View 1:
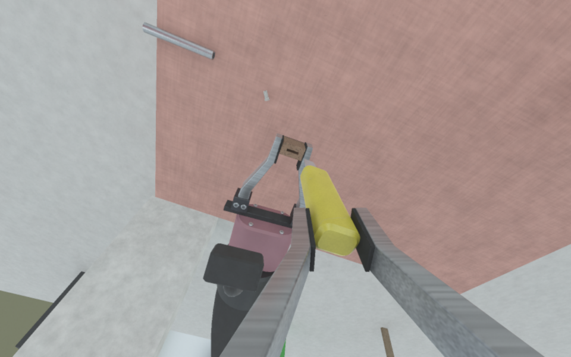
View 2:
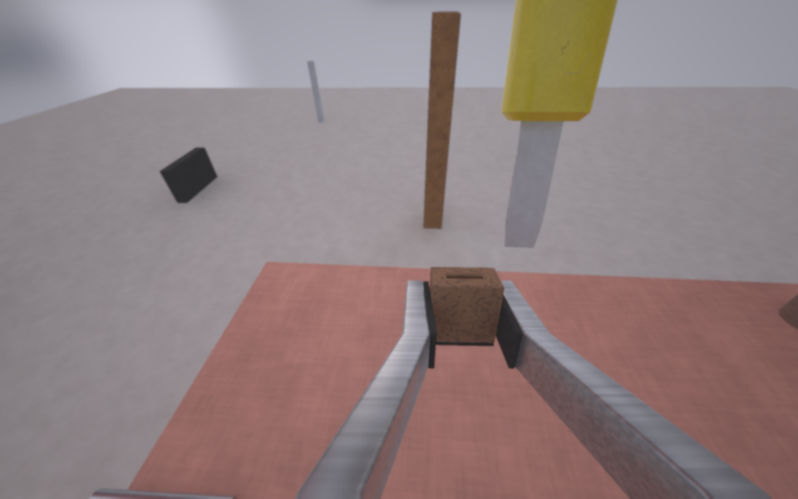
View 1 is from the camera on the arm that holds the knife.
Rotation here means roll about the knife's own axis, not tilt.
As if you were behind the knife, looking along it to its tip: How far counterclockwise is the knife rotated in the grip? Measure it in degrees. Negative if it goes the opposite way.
-21
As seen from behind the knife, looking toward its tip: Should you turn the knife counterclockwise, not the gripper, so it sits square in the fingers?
yes
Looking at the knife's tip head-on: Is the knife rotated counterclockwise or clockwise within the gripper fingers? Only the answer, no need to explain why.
counterclockwise
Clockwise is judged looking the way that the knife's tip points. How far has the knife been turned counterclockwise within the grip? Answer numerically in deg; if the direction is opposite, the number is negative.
-21
